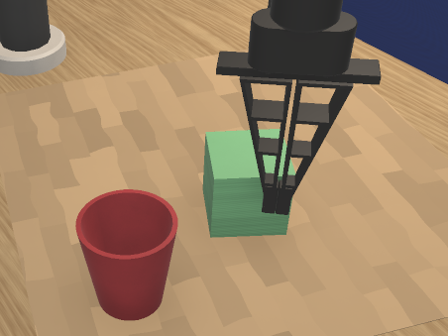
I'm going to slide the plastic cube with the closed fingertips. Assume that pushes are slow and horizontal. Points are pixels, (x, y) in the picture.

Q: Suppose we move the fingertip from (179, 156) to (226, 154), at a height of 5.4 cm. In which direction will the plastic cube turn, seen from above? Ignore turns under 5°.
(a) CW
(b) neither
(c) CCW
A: a
